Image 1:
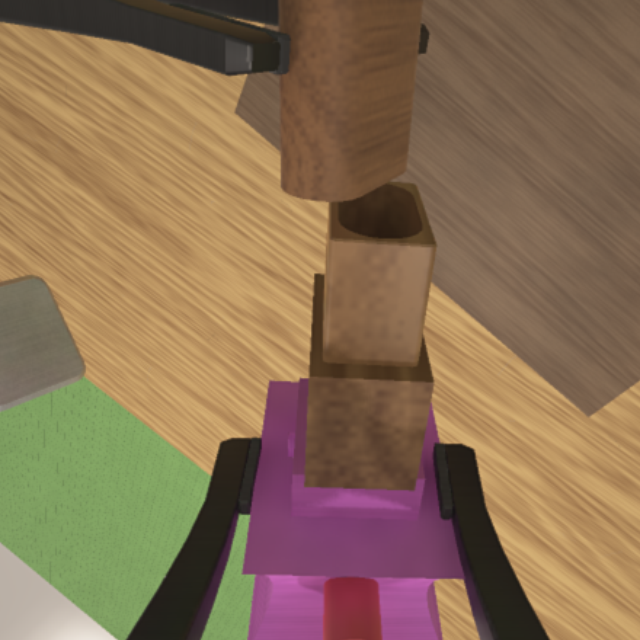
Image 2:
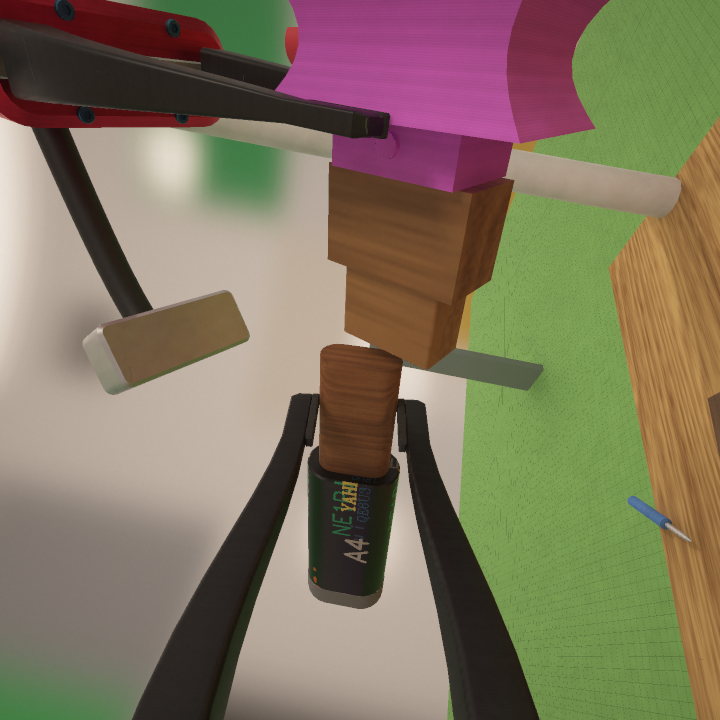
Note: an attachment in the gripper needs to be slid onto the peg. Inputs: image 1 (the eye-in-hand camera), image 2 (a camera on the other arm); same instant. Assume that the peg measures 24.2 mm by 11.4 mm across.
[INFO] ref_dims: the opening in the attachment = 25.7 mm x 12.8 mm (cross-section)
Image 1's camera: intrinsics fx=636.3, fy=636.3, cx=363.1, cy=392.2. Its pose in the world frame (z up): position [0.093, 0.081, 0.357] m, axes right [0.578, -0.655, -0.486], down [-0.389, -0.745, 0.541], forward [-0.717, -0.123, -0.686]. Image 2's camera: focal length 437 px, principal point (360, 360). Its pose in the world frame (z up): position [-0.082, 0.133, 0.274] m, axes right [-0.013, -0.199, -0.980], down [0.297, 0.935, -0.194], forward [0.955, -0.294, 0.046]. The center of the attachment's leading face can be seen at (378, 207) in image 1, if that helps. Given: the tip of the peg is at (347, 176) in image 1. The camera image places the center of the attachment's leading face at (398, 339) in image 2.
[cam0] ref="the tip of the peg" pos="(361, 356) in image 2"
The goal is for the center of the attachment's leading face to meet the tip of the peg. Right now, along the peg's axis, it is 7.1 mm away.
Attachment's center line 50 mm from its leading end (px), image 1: (354, 446)
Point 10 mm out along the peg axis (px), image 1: (344, 243)
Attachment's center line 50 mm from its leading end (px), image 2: (422, 141)
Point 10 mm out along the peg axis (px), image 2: (363, 326)
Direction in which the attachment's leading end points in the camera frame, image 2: [-0.05, 0.83, 0.56]
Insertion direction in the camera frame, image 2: [-0.06, 0.84, 0.54]
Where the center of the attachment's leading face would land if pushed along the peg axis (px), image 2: (396, 360)
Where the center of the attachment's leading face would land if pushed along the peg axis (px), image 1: (381, 161)
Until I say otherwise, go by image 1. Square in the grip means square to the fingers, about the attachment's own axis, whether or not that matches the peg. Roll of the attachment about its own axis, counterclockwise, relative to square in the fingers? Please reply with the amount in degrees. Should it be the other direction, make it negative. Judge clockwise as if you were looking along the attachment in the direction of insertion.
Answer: -2.3
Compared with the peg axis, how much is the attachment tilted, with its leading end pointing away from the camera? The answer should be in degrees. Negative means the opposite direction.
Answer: -0.6
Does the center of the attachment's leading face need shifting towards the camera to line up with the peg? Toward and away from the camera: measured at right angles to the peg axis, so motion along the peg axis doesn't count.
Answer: Yes
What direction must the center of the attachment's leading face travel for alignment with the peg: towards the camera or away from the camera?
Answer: Towards
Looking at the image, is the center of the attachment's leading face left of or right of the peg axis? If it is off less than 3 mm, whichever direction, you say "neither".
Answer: Right
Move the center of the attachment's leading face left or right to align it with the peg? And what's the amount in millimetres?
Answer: Left, 5 mm
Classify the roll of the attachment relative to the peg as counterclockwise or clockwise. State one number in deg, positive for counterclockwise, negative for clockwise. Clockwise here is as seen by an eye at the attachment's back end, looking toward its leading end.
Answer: -30.5
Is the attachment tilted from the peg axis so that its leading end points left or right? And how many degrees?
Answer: Right, 1.3°
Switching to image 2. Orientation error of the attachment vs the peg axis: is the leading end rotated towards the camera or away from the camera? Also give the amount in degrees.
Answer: Away, 1.4°
